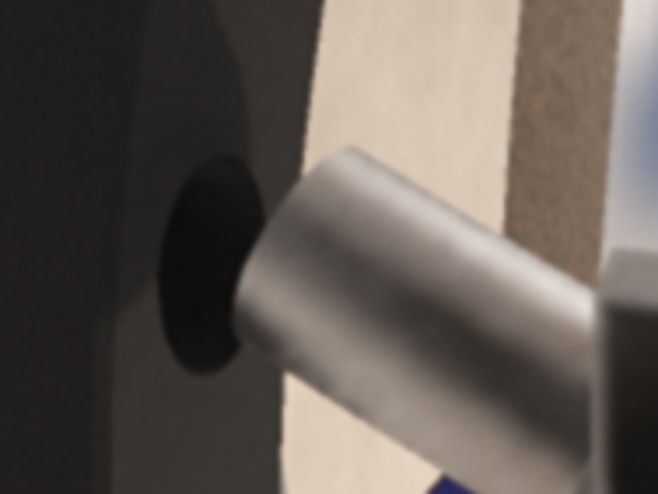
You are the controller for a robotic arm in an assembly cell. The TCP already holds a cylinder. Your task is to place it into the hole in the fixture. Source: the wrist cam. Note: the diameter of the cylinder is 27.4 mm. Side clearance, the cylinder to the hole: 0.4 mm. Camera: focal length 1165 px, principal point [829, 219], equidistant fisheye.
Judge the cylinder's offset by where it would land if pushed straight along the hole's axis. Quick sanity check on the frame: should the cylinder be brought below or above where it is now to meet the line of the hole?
Below
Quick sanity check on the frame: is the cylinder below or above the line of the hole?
Above
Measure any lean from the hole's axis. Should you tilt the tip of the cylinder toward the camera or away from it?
away
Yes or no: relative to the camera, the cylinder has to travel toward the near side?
No
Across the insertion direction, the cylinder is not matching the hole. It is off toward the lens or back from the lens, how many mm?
Toward the lens, 2 mm.
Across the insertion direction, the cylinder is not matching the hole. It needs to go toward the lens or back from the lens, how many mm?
Back from the lens, 2 mm.
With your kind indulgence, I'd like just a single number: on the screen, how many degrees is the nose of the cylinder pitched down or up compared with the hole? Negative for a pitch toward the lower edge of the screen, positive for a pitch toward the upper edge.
+24°
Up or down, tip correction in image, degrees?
Down 24°
